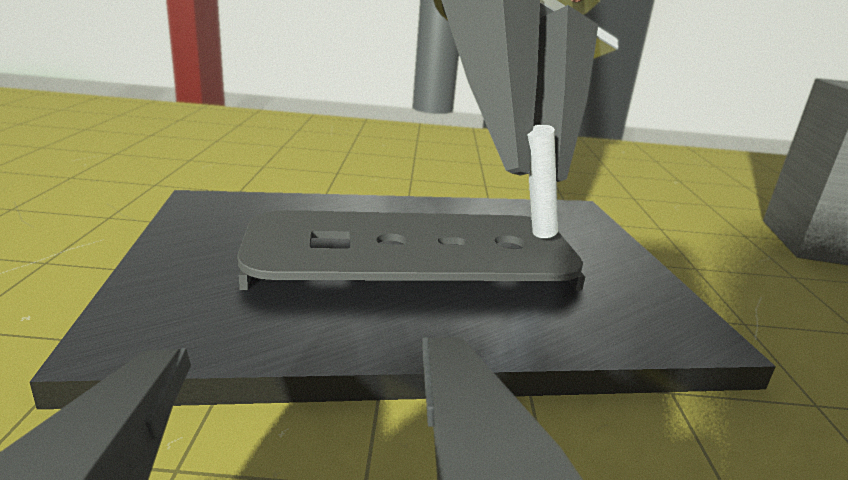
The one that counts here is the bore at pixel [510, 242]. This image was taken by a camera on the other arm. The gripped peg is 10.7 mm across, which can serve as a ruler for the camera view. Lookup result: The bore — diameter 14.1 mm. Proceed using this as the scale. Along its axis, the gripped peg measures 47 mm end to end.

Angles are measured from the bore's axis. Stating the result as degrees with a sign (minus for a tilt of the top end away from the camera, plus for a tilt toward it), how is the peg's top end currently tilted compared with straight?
+13°
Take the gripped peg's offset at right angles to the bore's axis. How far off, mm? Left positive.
-13.9 mm
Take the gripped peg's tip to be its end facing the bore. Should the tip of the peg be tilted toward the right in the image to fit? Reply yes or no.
no
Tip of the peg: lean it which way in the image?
Left
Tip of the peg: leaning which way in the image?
Right
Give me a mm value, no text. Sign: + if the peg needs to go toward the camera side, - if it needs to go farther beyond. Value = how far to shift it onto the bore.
-3.3
